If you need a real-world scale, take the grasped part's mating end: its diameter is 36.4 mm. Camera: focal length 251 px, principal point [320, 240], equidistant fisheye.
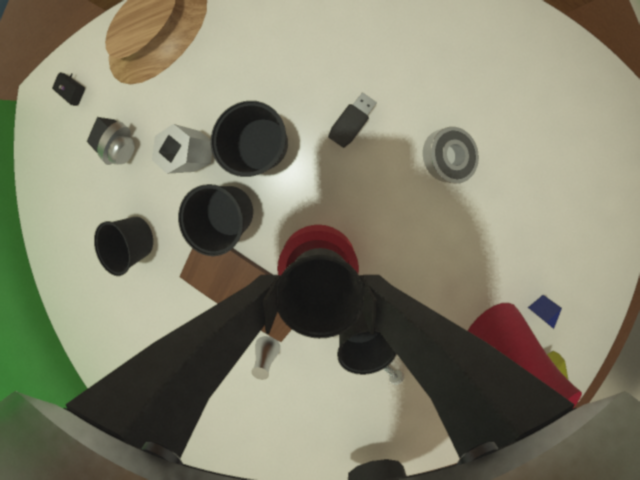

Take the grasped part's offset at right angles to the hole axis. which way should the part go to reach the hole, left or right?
left
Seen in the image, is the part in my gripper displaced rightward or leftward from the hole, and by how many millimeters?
Rightward, 1.4 mm
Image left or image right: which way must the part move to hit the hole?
Image left
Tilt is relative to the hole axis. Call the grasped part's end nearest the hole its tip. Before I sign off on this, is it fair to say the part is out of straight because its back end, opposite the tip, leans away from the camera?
No
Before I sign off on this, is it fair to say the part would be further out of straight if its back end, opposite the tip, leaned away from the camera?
No
